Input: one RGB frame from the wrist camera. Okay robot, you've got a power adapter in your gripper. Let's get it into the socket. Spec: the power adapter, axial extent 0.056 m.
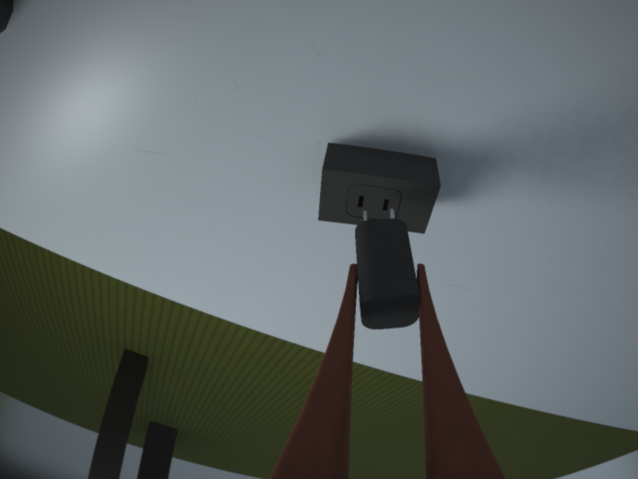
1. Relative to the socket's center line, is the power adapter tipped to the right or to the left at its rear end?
right
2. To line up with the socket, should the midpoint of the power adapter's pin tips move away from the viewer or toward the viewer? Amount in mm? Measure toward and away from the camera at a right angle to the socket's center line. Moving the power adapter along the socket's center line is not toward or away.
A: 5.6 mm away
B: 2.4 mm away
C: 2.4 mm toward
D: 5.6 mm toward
B
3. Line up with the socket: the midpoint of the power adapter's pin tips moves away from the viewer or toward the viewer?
away
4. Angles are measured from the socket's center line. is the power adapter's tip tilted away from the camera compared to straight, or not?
no
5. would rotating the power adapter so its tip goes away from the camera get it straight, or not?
yes
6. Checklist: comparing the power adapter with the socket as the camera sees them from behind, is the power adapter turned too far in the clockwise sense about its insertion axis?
No
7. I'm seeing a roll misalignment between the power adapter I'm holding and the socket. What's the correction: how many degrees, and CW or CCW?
10° CW
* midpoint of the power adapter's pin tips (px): [378, 214]
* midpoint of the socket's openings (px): [373, 203]
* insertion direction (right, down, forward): [0.00, -0.78, 0.62]
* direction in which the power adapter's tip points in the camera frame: [-0.10, -0.80, 0.59]
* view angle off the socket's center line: 39°
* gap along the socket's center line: 11.1 mm
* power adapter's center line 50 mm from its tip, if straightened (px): [376, 299]
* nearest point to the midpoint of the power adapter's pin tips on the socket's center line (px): [372, 217]
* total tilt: 6°
